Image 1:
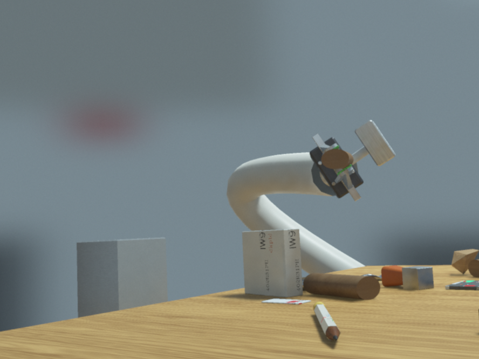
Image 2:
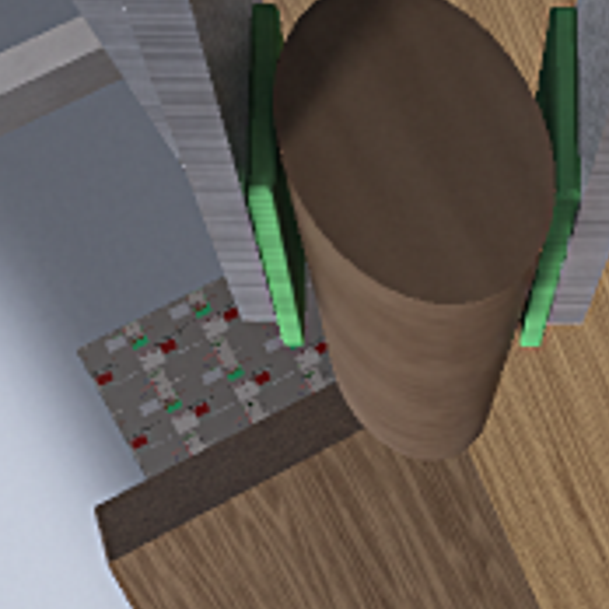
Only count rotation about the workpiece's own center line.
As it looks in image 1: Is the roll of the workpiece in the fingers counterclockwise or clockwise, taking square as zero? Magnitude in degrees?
clockwise, 30°

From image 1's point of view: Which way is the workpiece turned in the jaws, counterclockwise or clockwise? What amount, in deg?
clockwise, 30°

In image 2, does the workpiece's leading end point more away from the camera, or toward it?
away
